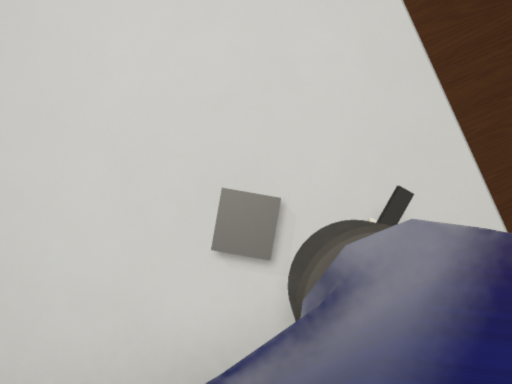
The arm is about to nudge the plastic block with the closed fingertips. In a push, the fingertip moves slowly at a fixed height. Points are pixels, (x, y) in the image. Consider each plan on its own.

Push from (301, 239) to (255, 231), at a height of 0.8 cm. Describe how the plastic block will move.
It slides, and turns clockwise by about 20° (seen from above).

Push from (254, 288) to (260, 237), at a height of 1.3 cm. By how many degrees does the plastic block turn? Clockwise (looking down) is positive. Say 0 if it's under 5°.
-31

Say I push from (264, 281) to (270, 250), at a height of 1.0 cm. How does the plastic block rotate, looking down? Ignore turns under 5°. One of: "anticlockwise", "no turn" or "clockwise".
anticlockwise

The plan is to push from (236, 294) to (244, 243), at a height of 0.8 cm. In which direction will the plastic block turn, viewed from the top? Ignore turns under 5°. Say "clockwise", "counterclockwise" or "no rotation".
no rotation

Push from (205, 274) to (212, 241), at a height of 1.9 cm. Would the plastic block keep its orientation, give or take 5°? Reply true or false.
false

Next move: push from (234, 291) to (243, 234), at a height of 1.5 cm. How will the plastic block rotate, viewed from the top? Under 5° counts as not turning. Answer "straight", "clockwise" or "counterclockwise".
straight

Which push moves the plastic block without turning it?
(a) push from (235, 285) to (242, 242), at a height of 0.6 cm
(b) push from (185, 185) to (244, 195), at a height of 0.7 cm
(a)

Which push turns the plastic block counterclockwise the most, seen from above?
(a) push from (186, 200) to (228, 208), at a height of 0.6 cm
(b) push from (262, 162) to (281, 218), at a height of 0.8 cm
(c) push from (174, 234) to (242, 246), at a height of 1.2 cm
(c)
